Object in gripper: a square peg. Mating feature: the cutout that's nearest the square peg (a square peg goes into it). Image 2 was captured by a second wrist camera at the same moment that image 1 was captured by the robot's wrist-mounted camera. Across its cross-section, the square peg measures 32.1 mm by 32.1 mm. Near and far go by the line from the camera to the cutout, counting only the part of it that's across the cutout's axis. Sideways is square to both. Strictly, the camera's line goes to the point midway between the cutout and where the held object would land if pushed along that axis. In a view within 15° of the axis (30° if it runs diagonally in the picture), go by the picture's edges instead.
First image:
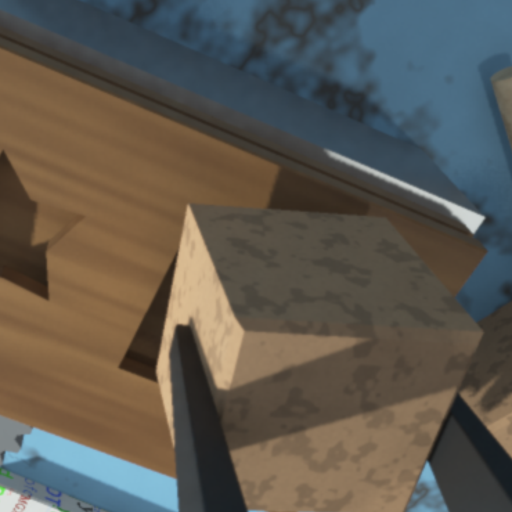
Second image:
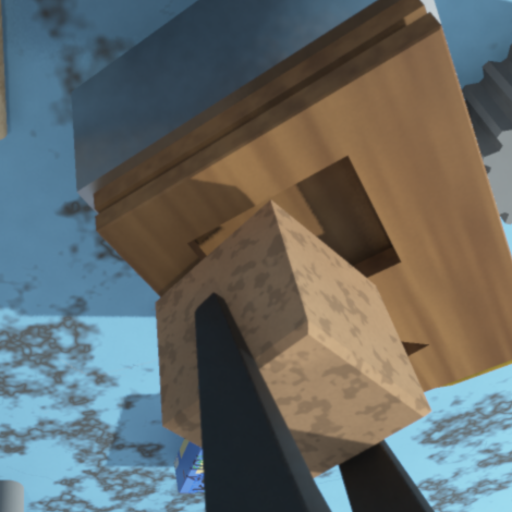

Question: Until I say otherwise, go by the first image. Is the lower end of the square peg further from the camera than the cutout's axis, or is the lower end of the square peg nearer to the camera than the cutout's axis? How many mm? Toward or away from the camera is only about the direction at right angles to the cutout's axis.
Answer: Nearer, 8 mm
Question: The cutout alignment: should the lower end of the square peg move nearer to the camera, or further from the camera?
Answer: Further
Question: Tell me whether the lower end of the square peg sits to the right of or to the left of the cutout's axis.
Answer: Right
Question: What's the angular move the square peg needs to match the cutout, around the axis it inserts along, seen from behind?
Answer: 16 degrees clockwise
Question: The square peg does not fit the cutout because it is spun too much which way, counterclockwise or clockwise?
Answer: counterclockwise
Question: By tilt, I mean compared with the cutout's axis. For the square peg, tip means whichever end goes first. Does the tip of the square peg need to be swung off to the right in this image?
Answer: Yes.
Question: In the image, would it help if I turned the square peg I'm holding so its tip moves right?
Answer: Yes
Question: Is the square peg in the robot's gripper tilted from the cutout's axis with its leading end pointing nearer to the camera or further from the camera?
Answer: Nearer
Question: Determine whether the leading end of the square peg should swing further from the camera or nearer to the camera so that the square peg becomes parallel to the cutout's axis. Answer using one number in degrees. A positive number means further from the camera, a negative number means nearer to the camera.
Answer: 5
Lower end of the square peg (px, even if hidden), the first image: [263, 295]
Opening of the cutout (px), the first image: [240, 328]
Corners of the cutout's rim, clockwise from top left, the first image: [196, 212], [374, 284], [278, 429], [117, 368]
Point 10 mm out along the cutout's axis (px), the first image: [246, 357]
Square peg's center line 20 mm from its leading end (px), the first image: [295, 362]
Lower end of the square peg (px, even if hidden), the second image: [262, 290]
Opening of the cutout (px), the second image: [297, 253]
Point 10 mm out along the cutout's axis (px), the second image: [309, 287]
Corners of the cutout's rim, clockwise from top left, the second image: [186, 243], [348, 155], [401, 262], [258, 328]
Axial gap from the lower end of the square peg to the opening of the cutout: 4 mm
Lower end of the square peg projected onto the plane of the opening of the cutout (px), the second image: [258, 276]
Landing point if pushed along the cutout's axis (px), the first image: [260, 283]
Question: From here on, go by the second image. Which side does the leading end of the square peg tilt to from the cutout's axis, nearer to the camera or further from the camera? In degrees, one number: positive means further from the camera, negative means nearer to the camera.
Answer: 8
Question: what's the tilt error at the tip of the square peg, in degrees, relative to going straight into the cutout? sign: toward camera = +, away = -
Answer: -8°
